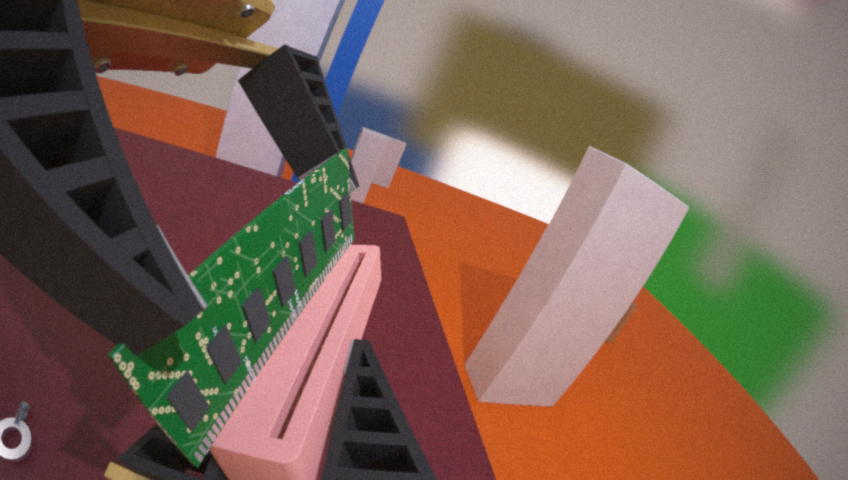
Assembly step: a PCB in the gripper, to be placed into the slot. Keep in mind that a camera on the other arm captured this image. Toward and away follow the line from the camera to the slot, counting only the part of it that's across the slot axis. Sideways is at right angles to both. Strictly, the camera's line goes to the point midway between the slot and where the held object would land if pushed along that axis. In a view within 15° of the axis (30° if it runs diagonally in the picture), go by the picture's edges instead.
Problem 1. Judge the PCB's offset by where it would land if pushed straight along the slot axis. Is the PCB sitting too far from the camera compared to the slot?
No

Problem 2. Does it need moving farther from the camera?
Yes.

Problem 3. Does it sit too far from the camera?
No.

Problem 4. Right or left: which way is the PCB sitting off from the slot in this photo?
left

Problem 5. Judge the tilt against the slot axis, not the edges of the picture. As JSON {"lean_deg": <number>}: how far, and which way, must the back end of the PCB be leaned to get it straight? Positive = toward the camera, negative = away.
{"lean_deg": -8}

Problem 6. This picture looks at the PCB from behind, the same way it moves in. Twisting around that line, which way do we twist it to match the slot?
Counterclockwise.

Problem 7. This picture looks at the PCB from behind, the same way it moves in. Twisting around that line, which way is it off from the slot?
Clockwise.

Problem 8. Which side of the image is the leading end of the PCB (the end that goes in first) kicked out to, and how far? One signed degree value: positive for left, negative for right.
-2°

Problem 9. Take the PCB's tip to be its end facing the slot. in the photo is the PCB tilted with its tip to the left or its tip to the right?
right

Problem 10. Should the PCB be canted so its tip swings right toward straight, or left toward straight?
Left

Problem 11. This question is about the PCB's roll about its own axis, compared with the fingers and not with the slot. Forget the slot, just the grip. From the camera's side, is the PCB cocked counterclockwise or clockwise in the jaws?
clockwise

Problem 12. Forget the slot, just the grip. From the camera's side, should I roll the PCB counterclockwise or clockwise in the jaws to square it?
counterclockwise
